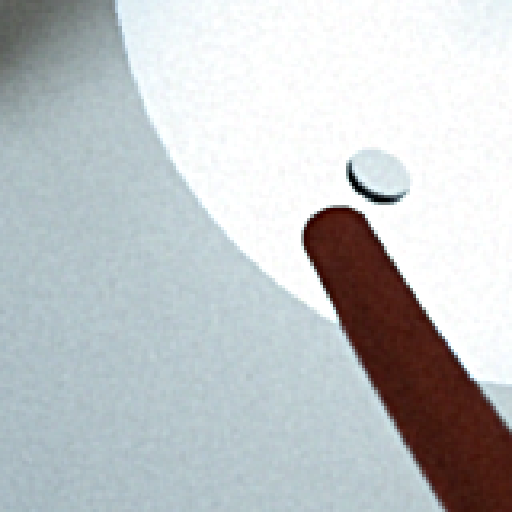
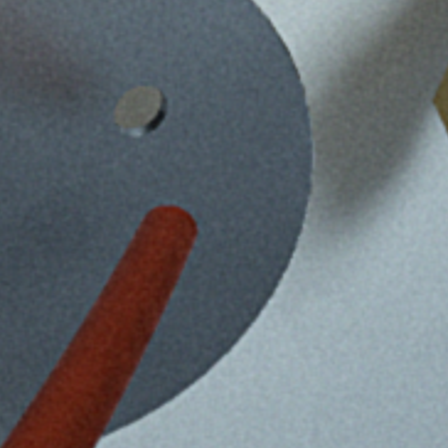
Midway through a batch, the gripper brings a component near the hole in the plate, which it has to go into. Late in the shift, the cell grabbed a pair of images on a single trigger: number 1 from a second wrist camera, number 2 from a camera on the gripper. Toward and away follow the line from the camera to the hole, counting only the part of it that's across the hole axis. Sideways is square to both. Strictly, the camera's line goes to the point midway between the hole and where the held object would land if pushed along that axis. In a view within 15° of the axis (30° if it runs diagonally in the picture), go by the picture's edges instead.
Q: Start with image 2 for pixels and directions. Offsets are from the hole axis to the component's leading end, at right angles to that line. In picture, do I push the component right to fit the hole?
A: Yes
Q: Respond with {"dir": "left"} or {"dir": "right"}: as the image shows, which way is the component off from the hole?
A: {"dir": "left"}
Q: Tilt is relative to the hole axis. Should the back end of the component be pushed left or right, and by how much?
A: Right, 26°
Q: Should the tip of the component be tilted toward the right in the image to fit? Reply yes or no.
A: no
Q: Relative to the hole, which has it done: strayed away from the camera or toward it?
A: away
